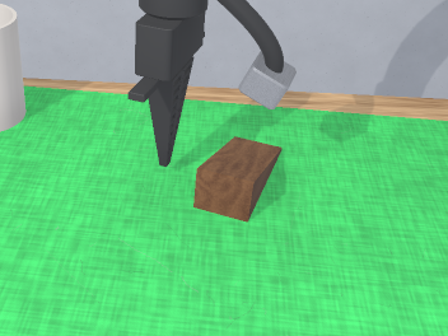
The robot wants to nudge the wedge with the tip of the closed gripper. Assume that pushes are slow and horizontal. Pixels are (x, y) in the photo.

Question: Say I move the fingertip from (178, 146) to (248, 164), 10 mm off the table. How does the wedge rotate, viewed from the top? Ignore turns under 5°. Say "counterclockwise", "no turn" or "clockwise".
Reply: clockwise
